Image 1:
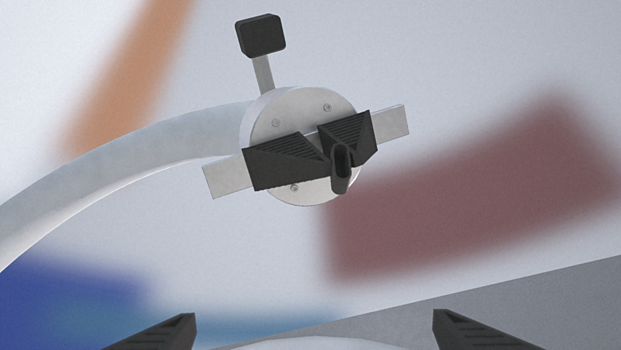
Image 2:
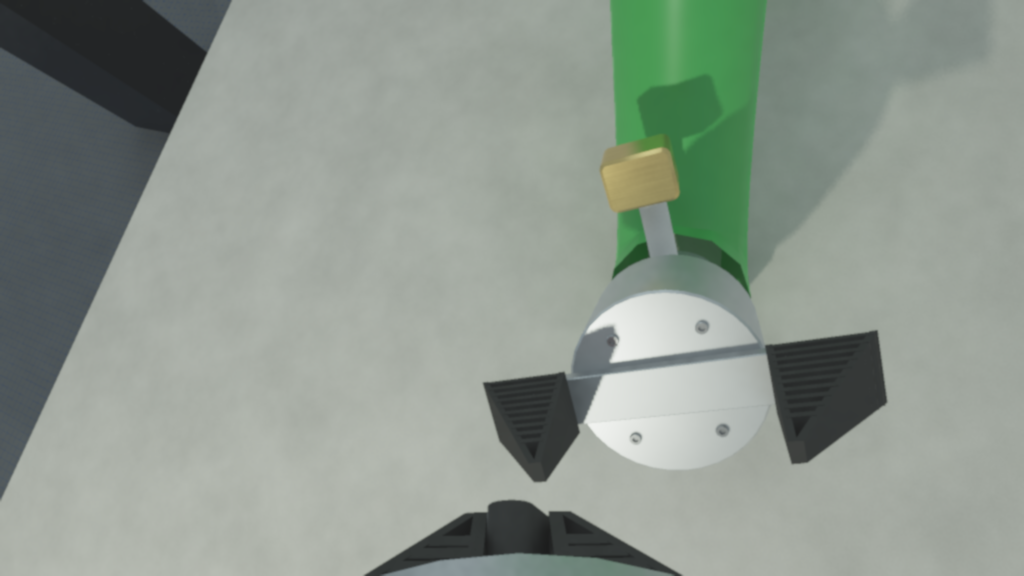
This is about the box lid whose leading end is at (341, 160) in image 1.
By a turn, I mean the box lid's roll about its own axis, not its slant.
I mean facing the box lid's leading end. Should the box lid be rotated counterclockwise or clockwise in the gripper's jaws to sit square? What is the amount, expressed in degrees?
counterclockwise, 19 degrees
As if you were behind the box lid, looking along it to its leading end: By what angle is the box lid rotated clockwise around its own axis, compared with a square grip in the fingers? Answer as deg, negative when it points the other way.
-19
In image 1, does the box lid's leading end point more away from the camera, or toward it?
toward
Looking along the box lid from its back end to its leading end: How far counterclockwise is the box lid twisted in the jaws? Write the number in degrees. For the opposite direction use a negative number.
+19
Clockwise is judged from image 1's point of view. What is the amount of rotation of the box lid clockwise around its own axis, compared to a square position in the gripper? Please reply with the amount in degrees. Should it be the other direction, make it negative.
+19
